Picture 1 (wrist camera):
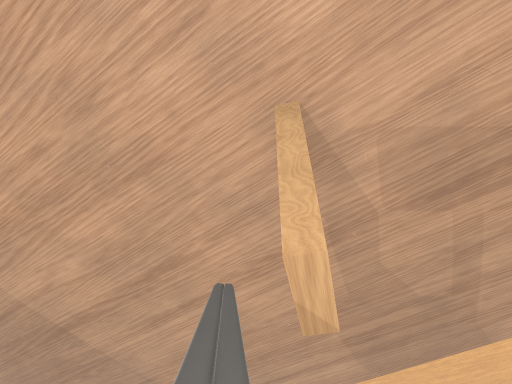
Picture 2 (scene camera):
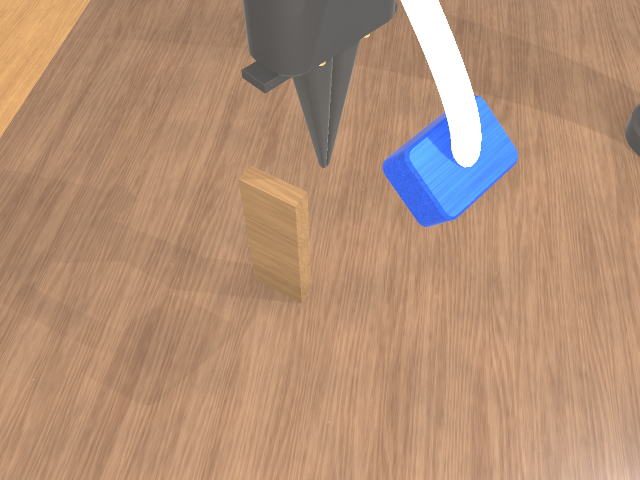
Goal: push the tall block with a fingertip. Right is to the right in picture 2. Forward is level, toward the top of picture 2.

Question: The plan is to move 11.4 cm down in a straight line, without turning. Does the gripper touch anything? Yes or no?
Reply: Yes
